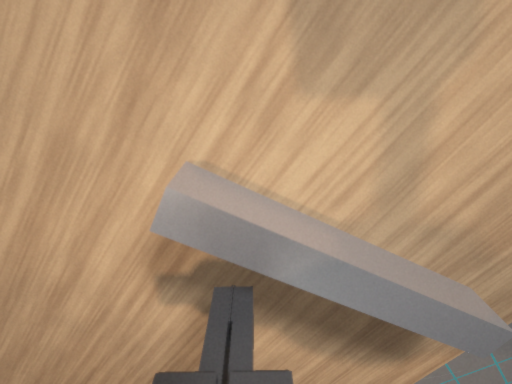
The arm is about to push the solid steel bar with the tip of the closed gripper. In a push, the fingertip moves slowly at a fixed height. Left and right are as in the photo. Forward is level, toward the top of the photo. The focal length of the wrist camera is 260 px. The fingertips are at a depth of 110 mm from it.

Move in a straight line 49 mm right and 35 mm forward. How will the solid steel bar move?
It slides, and turns clockwise by about 30° (seen from above).
